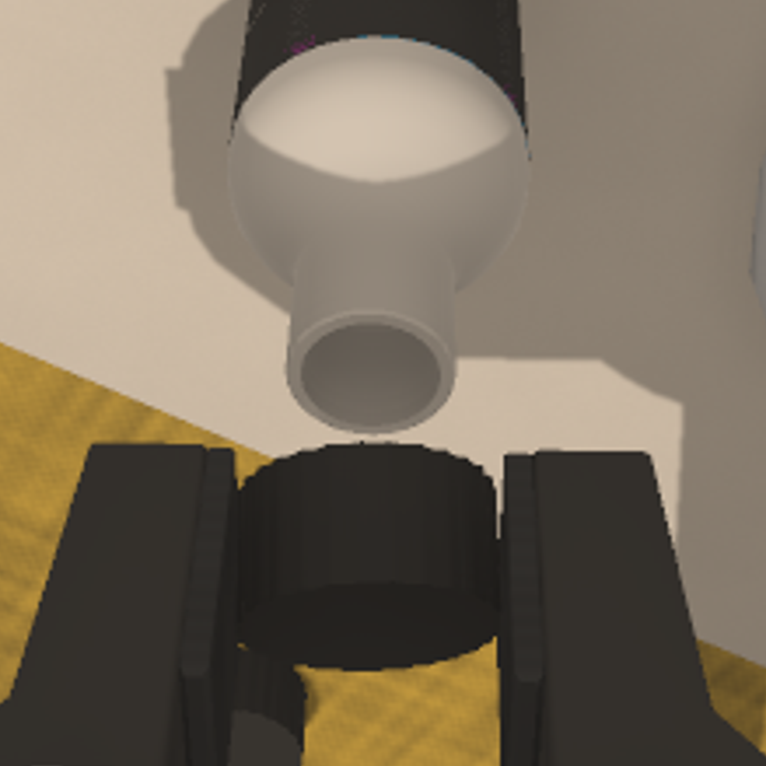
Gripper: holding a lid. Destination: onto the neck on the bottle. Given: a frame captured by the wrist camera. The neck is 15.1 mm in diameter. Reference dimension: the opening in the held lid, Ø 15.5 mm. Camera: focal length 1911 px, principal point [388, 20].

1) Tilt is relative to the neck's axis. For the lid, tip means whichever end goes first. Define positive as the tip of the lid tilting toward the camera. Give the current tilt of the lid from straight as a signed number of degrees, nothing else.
21

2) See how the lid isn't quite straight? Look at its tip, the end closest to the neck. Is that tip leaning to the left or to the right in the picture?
Left

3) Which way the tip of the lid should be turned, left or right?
It should be turned to the right.

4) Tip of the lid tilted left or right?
Left
